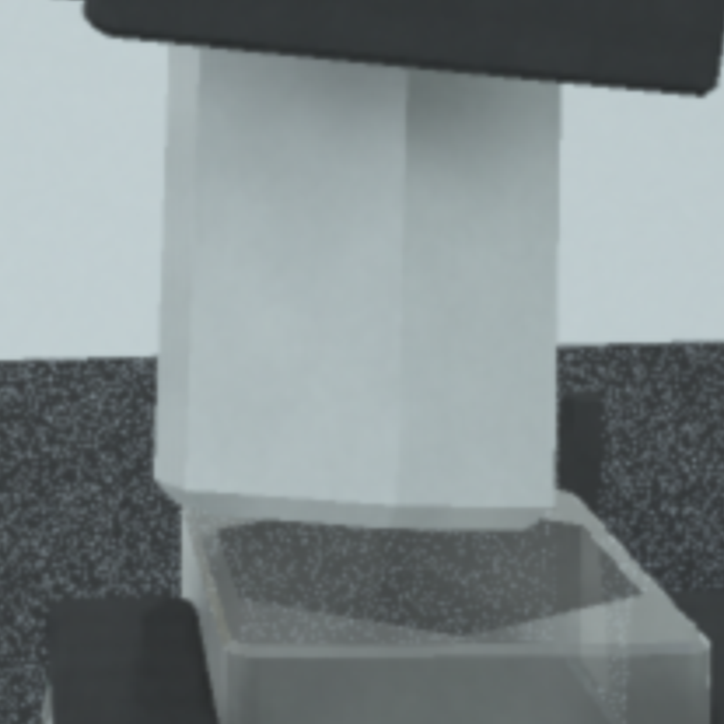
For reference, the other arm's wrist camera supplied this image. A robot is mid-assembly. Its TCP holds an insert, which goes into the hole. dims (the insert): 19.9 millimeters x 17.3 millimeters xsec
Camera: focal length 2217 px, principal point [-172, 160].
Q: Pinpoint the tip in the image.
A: [344, 516]
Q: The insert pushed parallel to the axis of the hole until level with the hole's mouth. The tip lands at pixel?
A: [344, 558]
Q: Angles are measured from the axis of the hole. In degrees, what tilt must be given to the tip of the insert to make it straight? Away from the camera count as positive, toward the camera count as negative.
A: +14°
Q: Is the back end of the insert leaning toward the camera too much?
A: No
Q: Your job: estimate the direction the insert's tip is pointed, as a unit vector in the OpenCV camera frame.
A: [-0.05, 0.99, -0.09]
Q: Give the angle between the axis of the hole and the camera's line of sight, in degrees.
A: 72
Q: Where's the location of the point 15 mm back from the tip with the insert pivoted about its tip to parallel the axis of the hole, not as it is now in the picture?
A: [343, 213]
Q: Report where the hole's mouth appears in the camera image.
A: [417, 560]
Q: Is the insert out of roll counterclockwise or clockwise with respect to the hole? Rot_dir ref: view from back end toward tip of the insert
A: Counterclockwise
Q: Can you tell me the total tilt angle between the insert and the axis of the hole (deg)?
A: 14
